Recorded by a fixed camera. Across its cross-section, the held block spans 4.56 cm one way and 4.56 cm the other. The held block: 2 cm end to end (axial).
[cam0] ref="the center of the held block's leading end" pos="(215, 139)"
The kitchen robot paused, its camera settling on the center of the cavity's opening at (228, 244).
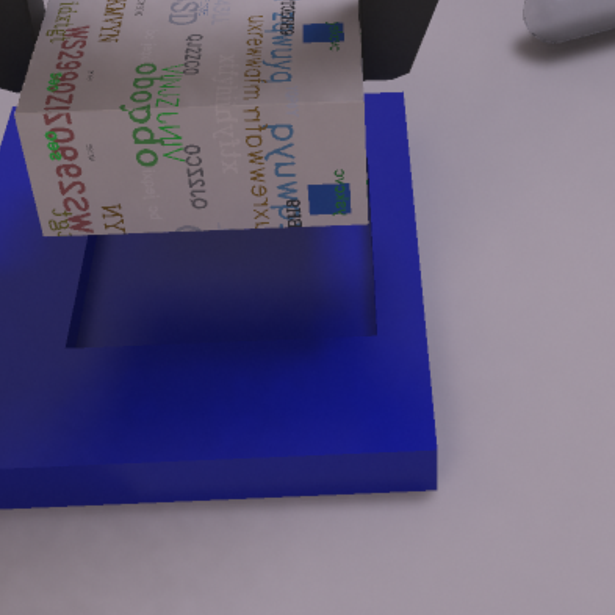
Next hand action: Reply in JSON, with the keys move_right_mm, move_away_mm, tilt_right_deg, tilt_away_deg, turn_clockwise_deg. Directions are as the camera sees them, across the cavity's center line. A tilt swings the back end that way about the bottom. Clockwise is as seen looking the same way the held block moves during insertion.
{"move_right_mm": 0.1, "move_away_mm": 0.5, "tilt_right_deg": 0, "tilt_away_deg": 0, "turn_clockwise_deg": 0}

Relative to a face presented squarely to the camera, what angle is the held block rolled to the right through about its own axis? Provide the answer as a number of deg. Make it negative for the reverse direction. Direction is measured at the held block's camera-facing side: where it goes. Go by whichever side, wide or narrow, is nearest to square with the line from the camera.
-7

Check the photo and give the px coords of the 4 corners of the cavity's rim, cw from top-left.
(101, 166), (367, 156), (377, 335), (65, 348)

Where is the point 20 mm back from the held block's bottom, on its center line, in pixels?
(200, 23)

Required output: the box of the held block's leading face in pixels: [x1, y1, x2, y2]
[43, 57, 368, 237]

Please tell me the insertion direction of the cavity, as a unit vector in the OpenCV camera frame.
[0.01, 0.74, 0.67]

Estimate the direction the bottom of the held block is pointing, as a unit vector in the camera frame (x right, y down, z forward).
[0.01, 0.74, 0.67]

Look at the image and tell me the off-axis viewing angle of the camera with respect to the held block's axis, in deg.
56 degrees

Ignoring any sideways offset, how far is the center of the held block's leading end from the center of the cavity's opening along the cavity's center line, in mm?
21.0 mm

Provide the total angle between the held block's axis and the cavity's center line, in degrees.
0 degrees
